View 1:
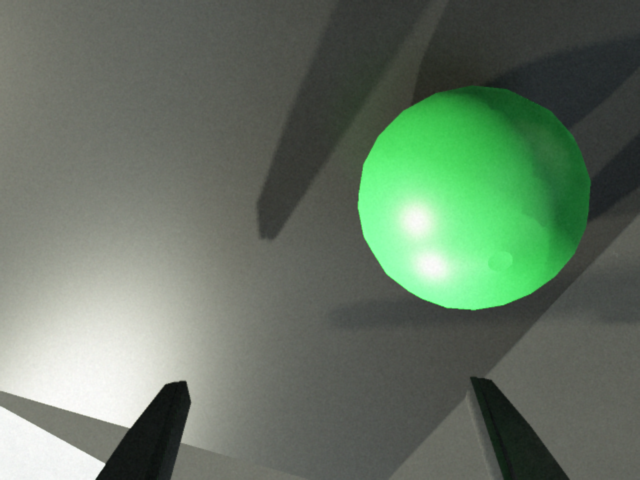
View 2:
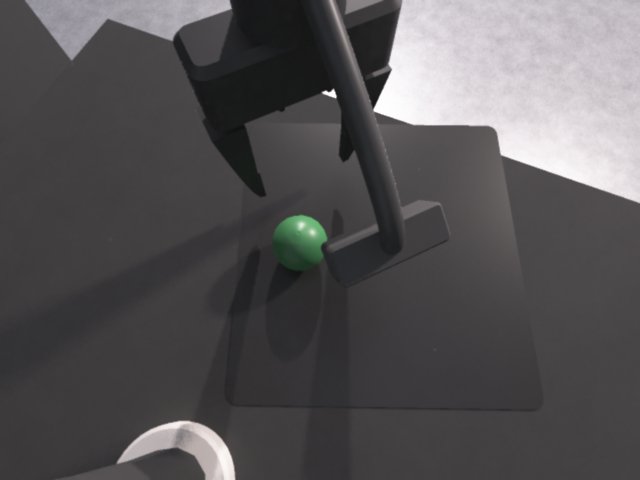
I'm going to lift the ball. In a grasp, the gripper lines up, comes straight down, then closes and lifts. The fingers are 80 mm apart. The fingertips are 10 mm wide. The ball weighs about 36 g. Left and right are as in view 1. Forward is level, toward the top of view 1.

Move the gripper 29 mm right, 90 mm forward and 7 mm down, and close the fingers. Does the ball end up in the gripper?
No
